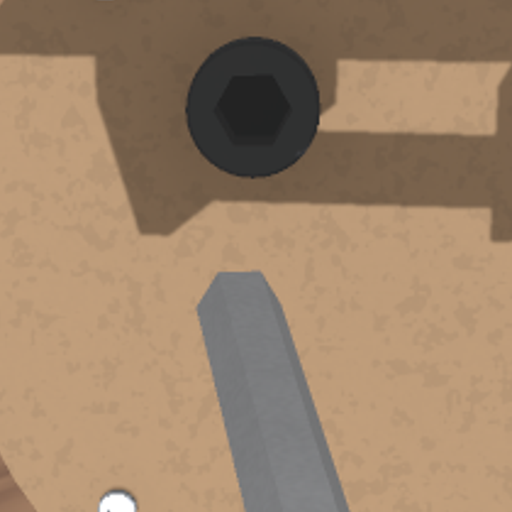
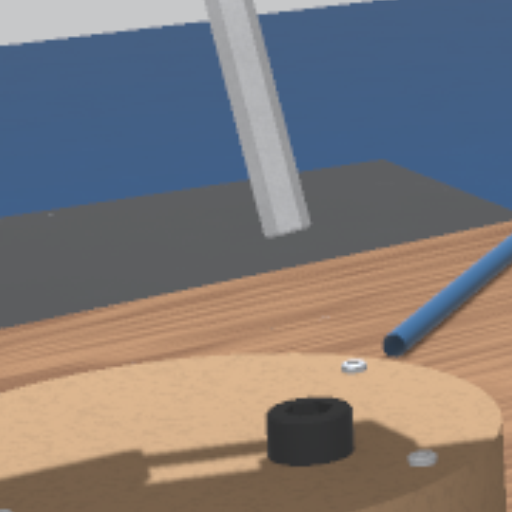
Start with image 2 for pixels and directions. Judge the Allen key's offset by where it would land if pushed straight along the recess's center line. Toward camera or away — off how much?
15.4 mm away from the camera.

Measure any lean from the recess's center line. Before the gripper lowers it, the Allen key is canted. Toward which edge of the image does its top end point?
Left

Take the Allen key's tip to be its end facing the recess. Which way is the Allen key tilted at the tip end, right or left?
Right

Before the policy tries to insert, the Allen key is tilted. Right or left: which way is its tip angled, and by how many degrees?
Right, 11 degrees

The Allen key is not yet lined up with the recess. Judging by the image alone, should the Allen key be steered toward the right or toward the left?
Toward the right

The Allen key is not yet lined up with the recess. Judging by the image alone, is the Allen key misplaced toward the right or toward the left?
Toward the left

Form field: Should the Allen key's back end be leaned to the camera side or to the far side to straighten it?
The back end should be leaned 13° to the camera side.
